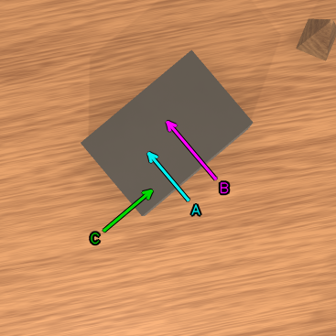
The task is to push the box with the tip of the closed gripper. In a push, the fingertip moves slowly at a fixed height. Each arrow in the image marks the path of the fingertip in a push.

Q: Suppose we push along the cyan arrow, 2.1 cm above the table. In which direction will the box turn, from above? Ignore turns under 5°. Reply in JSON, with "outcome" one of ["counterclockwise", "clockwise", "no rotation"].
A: {"outcome": "clockwise"}
